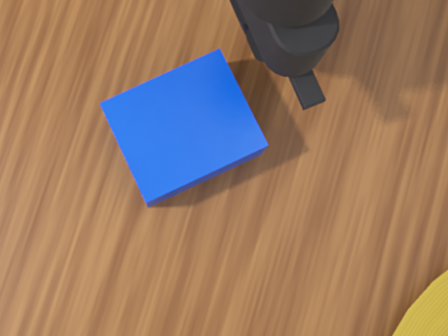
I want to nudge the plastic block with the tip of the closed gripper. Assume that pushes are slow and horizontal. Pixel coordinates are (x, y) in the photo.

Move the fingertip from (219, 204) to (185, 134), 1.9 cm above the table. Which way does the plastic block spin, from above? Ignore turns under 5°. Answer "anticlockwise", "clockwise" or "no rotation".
no rotation
